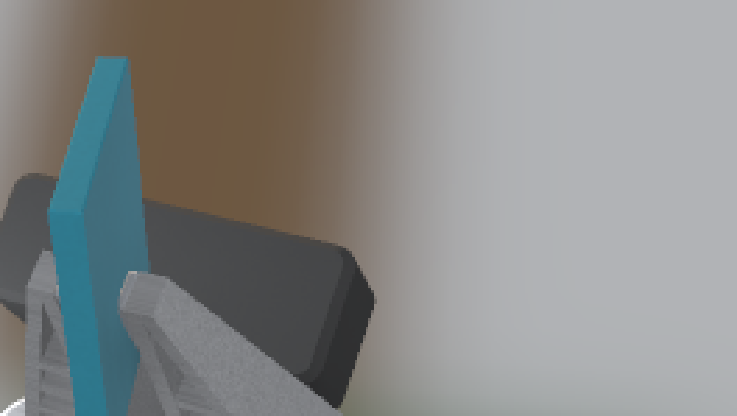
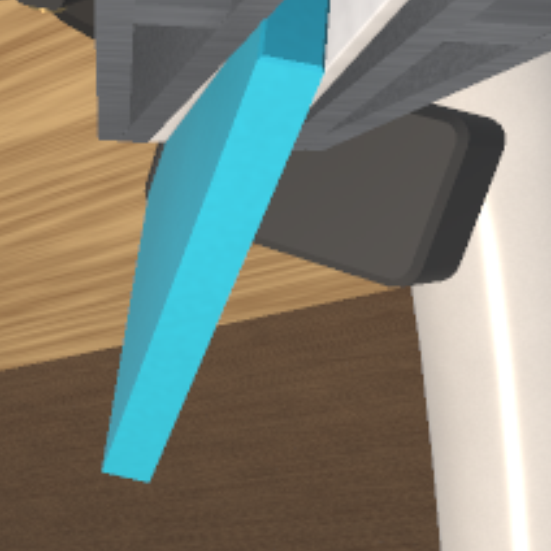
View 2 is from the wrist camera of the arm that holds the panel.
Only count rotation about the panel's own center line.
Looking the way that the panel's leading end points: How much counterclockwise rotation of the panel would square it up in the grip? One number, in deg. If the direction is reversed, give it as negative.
15
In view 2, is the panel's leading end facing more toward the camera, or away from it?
Away
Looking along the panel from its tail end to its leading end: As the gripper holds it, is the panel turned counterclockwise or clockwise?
Clockwise
